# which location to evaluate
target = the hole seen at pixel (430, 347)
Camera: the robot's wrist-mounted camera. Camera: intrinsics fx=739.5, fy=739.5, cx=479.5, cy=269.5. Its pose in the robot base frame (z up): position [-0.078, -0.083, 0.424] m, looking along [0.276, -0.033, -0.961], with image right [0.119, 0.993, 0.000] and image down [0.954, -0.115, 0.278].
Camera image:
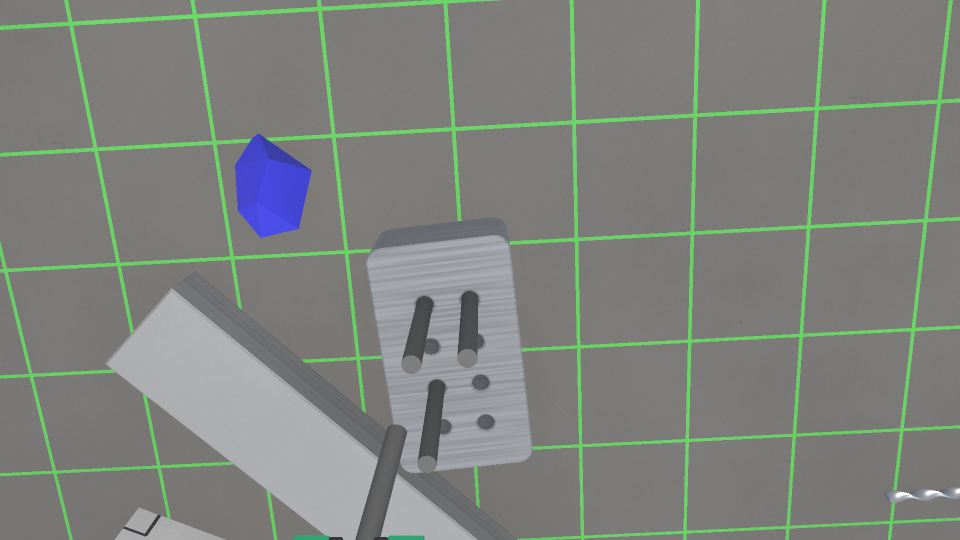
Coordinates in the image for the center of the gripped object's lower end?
(396, 431)
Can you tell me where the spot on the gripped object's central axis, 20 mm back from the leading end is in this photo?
(375, 511)
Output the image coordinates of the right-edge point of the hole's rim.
(439, 349)
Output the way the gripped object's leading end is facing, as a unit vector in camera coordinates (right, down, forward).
[0.11, -0.58, 0.81]
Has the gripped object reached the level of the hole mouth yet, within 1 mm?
no
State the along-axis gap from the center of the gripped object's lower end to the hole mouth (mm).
44.2 mm
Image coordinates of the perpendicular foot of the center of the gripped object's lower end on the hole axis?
(417, 427)
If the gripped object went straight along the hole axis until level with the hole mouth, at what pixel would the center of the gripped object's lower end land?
(414, 350)
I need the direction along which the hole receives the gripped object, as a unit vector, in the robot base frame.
[0.00, 0.00, -1.00]
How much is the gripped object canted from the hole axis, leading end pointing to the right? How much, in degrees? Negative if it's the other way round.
3
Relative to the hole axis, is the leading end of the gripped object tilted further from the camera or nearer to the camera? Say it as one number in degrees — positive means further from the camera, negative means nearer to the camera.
-20
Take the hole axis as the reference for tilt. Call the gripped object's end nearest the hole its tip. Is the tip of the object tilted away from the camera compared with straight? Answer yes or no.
no
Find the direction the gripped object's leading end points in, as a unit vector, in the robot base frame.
[-0.32, 0.15, -0.94]
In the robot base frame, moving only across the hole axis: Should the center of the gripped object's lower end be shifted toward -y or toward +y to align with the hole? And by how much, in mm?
+y, 4.4 mm
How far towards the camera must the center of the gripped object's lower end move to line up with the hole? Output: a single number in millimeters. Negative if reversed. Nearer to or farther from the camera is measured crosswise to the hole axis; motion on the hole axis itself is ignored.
1.8
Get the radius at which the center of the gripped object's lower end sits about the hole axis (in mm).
4.4 mm
